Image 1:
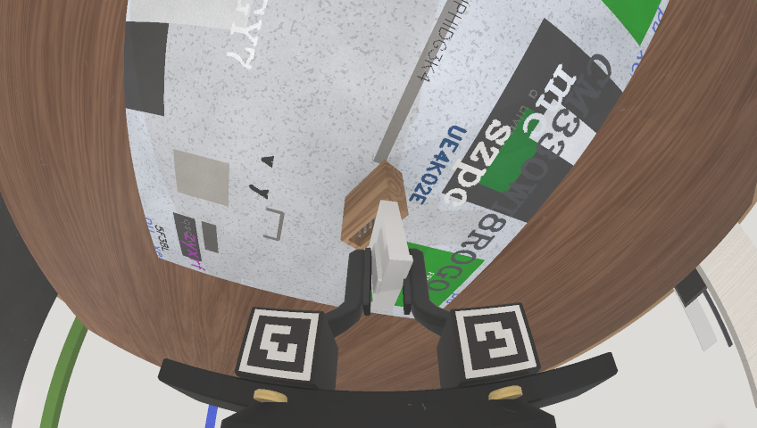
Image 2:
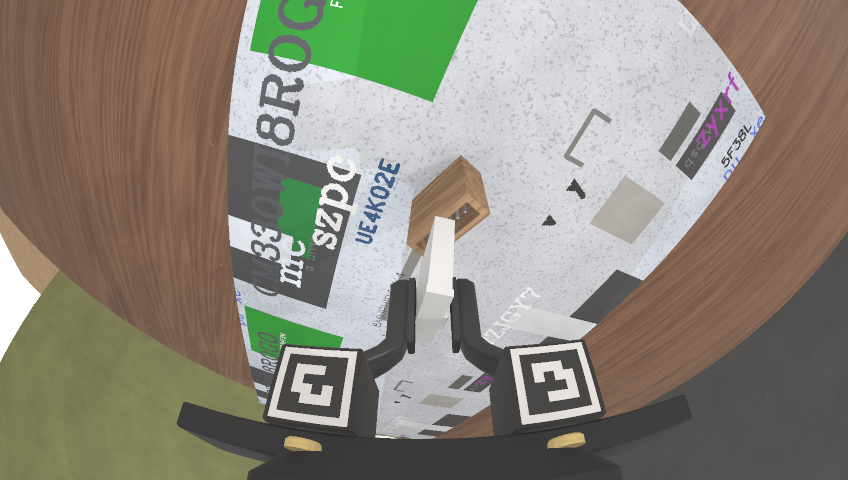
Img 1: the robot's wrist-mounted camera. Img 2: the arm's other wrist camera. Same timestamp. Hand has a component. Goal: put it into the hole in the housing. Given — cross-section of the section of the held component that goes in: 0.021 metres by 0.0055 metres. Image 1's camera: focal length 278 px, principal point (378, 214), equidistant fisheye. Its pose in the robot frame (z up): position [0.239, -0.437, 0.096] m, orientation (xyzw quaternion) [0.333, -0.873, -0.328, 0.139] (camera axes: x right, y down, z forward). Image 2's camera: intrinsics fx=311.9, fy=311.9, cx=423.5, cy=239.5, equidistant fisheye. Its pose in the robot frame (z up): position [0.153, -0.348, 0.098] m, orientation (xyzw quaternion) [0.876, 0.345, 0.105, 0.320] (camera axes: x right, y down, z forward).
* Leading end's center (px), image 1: (381, 225)
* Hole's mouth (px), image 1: (373, 228)
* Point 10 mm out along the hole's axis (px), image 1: (373, 249)
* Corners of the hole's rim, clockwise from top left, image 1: (348, 239), (388, 206), (400, 215), (360, 246)
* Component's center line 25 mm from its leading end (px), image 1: (390, 284)
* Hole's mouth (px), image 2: (446, 229)
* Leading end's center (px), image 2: (436, 244)
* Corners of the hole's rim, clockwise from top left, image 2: (415, 244), (466, 202), (480, 214), (429, 254)
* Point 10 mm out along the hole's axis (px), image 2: (447, 252)
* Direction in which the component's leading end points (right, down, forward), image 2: [0.10, -0.68, 0.72]
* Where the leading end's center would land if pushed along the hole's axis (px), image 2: (436, 239)
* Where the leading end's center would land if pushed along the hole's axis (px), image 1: (381, 220)

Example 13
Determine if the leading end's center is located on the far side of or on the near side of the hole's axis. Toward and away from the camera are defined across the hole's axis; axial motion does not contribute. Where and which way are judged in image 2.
Far side

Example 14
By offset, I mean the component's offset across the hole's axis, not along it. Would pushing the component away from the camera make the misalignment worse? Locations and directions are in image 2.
Yes

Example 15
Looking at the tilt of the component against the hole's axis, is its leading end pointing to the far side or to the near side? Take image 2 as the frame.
Near side

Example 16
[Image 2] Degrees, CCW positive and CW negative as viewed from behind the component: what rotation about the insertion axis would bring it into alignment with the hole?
-30°

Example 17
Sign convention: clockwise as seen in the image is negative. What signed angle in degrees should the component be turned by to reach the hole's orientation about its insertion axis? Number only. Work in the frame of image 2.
-30

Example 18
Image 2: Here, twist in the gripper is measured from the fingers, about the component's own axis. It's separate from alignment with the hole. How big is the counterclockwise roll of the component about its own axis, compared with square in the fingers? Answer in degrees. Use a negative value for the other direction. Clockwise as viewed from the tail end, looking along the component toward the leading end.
-13

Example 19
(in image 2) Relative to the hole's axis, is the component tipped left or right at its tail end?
Left

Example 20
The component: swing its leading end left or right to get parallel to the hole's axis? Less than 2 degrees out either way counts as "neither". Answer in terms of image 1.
Right

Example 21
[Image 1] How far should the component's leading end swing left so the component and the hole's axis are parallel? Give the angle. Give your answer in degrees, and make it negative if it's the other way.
-3
